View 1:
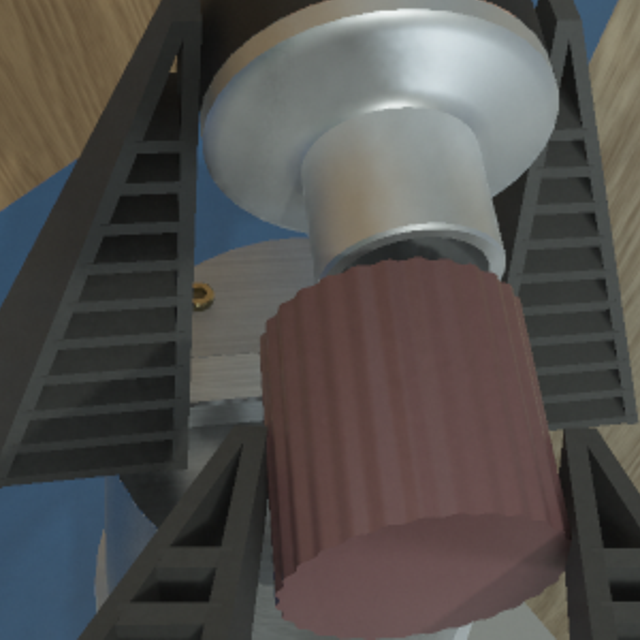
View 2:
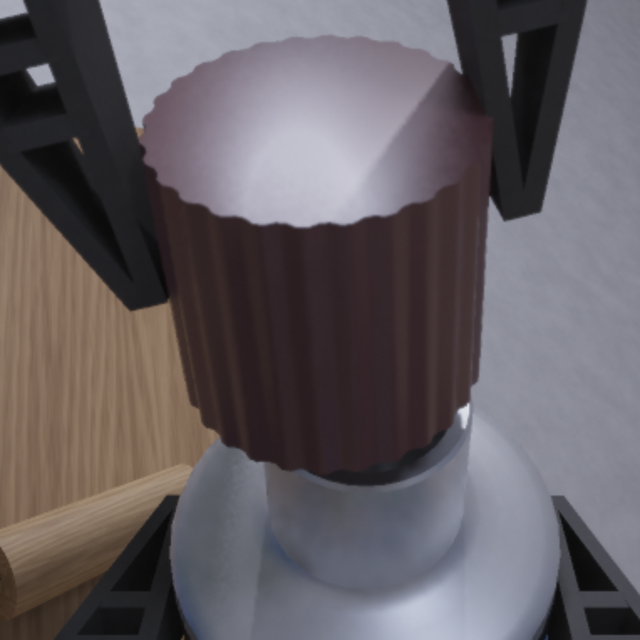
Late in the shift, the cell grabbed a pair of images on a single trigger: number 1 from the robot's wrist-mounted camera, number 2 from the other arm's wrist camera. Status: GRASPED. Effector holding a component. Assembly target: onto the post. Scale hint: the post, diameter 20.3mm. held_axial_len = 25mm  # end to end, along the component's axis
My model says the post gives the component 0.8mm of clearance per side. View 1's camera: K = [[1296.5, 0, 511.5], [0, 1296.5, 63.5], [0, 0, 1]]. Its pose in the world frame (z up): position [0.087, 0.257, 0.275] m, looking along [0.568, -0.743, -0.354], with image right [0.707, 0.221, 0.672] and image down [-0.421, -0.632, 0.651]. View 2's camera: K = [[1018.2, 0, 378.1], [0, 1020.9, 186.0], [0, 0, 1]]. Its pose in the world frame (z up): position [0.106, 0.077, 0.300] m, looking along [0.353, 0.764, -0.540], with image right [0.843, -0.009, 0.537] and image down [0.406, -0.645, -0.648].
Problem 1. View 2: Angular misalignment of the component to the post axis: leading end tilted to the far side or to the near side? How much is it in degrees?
2° to the near side

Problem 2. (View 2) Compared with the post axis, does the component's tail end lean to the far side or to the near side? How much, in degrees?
2° to the far side

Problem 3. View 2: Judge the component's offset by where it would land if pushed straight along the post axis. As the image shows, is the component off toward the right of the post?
No

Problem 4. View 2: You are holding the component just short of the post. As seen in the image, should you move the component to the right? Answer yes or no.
Yes

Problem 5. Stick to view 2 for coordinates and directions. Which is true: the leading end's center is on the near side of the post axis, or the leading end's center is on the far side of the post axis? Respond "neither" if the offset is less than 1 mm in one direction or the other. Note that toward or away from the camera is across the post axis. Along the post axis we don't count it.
neither

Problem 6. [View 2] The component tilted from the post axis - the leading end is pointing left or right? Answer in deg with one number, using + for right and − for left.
2

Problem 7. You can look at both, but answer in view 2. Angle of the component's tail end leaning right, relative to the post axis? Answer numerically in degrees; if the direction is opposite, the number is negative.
-2
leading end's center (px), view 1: (393, 334)
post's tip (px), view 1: (412, 281)
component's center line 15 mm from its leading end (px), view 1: (412, 471)
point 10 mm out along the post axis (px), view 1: (428, 366)
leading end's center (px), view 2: (332, 353)
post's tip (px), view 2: (366, 399)
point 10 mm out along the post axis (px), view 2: (366, 324)
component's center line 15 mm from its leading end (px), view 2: (324, 224)
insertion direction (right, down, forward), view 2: [-0.01, 0.79, 0.61]
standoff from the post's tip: 6 mm
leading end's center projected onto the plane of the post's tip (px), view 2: (333, 398)
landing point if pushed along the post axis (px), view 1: (384, 282)

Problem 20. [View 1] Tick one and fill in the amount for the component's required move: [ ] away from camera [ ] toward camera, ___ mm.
Away from camera, 1 mm

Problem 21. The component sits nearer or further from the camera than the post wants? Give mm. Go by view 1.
Nearer, 1 mm.
